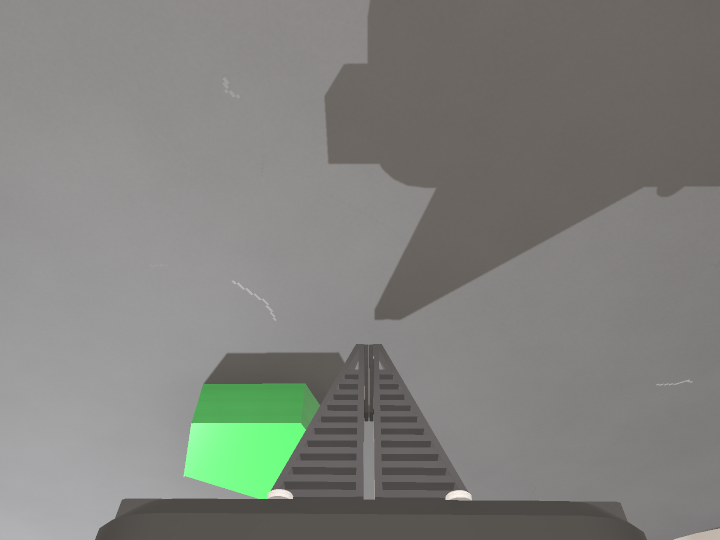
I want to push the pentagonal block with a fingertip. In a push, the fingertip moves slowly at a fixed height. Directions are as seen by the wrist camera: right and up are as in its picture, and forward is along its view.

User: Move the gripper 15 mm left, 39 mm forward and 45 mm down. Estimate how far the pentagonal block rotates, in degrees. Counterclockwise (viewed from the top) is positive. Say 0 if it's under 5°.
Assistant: -24

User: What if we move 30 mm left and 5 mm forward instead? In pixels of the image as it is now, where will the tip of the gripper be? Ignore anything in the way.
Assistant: [270, 346]

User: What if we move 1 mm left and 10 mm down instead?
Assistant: [365, 383]
